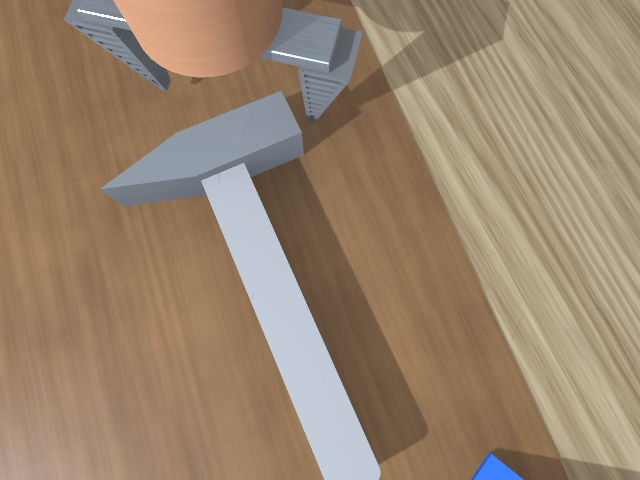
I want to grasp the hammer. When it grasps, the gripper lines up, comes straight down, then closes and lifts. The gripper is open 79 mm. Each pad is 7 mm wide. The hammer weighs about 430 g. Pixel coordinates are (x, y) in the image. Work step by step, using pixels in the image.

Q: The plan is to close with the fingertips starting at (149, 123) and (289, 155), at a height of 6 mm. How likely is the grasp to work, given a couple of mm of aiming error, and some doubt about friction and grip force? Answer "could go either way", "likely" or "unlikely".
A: Way in: a finger hits the hammer at (292, 132).
Answer: unlikely
